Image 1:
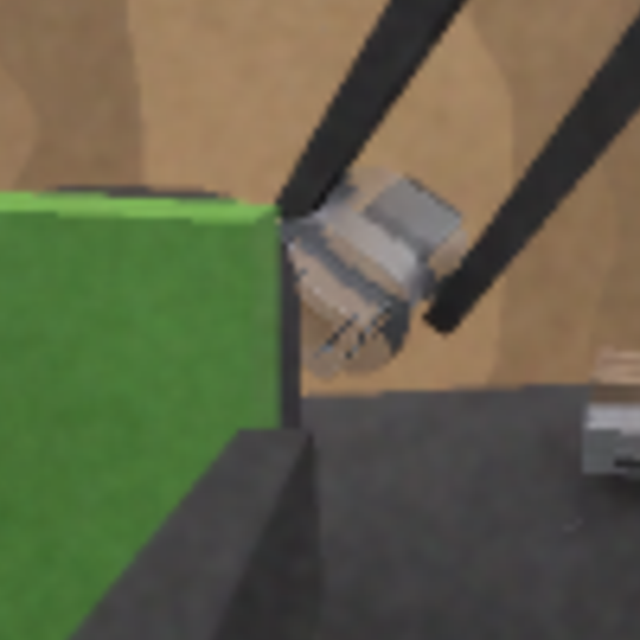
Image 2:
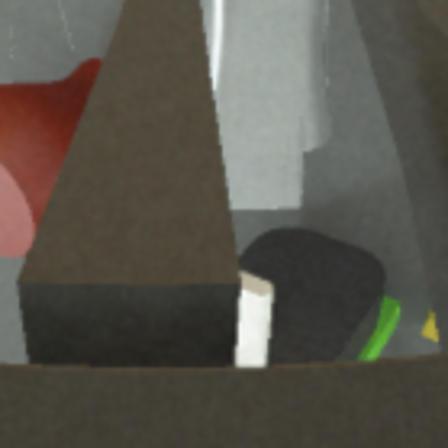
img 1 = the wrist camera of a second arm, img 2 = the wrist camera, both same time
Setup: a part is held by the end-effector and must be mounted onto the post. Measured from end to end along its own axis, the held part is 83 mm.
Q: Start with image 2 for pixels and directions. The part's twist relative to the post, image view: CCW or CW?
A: CCW
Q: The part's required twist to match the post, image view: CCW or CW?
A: CW
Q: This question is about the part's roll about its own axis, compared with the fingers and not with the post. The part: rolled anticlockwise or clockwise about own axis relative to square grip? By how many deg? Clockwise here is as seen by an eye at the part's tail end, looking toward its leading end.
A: 0 degrees
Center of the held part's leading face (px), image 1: (299, 322)
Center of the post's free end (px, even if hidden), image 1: (250, 365)
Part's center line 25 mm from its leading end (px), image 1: (345, 279)
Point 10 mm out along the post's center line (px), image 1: (273, 344)
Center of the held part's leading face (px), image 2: (255, 192)
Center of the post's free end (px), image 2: (248, 283)
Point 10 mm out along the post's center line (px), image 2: (251, 243)
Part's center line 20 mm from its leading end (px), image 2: (260, 94)
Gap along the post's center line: 21.6 mm
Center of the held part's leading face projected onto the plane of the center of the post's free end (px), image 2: (249, 283)
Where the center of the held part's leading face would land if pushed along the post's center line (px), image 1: (251, 366)
